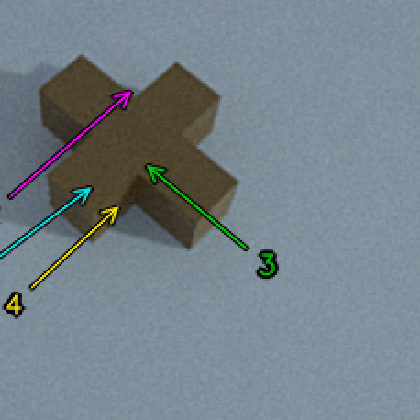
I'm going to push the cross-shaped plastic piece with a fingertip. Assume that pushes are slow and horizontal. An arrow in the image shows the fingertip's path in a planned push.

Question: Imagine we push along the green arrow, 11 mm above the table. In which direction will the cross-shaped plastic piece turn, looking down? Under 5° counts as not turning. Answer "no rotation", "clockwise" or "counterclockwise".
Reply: no rotation
